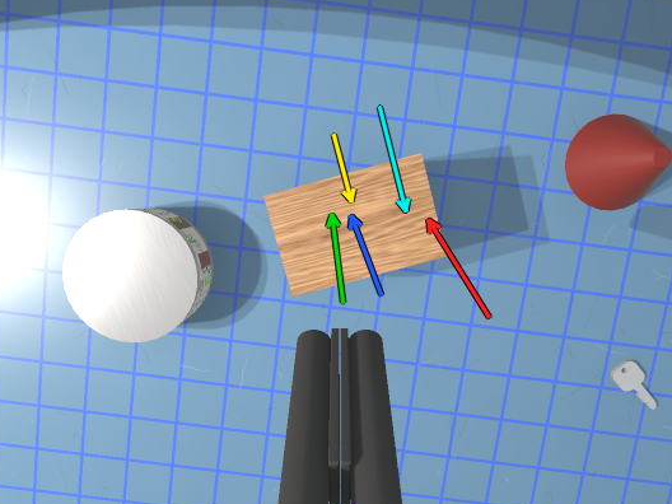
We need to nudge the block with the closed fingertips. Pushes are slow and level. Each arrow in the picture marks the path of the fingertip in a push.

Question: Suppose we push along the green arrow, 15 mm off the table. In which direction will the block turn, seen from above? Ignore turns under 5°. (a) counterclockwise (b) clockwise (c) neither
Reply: b
